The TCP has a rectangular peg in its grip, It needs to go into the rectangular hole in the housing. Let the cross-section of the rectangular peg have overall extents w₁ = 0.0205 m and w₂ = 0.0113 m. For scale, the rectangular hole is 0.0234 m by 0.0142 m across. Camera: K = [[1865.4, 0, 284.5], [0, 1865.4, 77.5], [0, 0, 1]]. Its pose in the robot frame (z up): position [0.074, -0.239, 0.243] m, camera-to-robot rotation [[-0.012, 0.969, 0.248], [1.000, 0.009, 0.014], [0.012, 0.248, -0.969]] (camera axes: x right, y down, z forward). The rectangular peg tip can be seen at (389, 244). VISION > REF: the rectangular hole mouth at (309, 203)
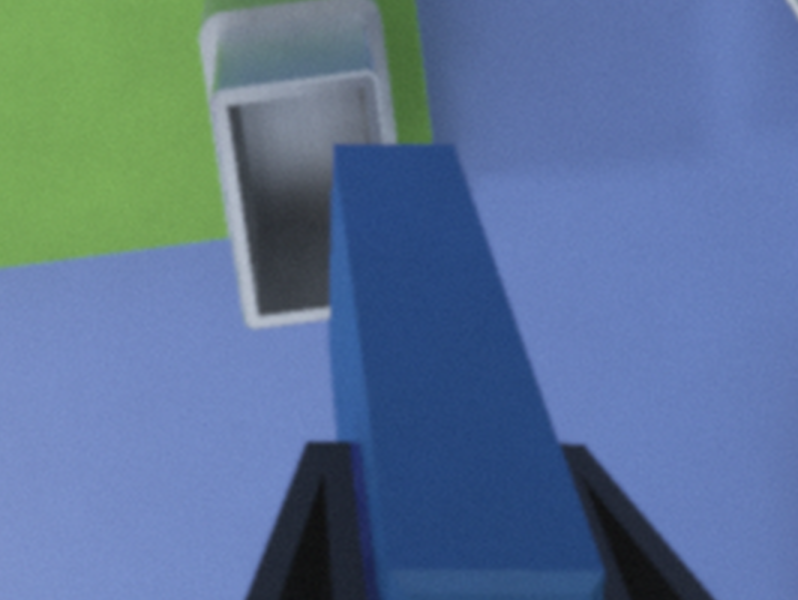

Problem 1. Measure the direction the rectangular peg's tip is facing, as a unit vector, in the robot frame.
[0.00, 0.00, -1.00]

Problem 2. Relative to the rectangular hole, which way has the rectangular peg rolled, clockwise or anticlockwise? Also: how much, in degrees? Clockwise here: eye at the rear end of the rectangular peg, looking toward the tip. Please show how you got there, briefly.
Across its tip, its midline runs from (339, 243) to (440, 245)
Matched to the rectangular hole, that would run from (339, 251) to (439, 237)
So it's rolled about 9° clockwise
So: Clockwise, 9°

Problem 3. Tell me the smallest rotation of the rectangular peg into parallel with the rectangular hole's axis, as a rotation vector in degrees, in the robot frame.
[0, 0, 0]

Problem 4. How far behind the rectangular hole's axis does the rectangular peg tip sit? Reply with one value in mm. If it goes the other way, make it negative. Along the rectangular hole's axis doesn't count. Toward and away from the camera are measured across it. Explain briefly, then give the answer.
Tip at (389, 244), rectangular hole at (309, 203)
Gap along the axis ≈ 16.0 mm
Pushed straight in, it lands at (379, 192)
Its miss has a component of 1.6 px toward the viewer
Scale that way ≈ 9.16 px/mm
Offset = 1.6 / 9.16 = 0.2 mm
So: -0.2

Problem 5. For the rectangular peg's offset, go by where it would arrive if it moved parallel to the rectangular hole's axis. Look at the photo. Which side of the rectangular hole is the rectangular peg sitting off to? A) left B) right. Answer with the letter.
B

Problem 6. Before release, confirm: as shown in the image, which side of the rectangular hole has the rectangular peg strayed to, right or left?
Right

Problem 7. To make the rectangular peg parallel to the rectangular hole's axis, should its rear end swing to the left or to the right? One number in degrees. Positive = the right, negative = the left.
0

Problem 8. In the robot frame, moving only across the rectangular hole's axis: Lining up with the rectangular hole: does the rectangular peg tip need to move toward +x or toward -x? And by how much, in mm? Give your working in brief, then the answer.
Move to the right ≈ -7.3 mm, along [-0.15, 0.99, 0.00]
Move away from the viewer ≈ 0.2 mm, along [0.99, 0.15, 0.00]
x: -7.3 × -0.15 + 0.2 × 0.99 = 1.3 mm
So: +x, 1.3 mm

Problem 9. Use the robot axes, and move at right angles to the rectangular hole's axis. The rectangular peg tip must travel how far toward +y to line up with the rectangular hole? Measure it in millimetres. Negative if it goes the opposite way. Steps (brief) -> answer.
Move to the right ≈ -7.3 mm, along [-0.15, 0.99, 0.00]
Move away from the viewer ≈ 0.2 mm, along [0.99, 0.15, 0.00]
y: -7.3 × 0.99 + 0.2 × 0.15 = -7.2 mm
So: -7.2

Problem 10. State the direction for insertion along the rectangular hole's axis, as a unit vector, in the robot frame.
[0.00, 0.00, -1.00]

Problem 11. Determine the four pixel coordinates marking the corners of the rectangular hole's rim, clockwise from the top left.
(226, 105), (363, 87), (391, 299), (257, 317)

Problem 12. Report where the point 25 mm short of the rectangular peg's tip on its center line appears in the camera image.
(409, 345)

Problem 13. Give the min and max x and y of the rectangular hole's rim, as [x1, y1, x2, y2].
[226, 87, 391, 317]

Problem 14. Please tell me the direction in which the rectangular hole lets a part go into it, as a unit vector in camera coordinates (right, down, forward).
[-0.01, -0.25, 0.97]

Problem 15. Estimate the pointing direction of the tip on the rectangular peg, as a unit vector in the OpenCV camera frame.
[-0.01, -0.25, 0.97]

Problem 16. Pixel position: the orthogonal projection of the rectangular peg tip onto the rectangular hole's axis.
(314, 256)
